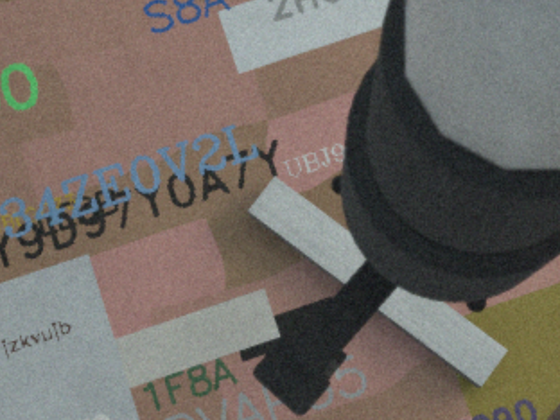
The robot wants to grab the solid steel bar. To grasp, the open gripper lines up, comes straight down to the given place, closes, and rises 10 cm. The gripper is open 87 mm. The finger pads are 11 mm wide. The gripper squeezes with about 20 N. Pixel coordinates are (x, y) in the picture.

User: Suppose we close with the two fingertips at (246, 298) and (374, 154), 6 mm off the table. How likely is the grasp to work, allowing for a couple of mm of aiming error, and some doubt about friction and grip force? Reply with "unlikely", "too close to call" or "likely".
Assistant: likely
